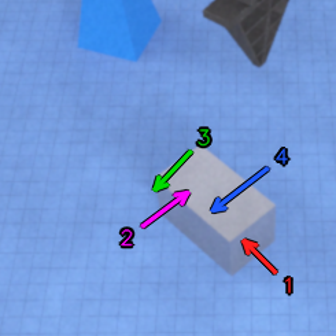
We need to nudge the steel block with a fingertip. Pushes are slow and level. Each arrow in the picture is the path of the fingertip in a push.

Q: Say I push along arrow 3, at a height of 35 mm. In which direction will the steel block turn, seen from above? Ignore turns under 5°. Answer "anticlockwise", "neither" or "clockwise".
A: anticlockwise
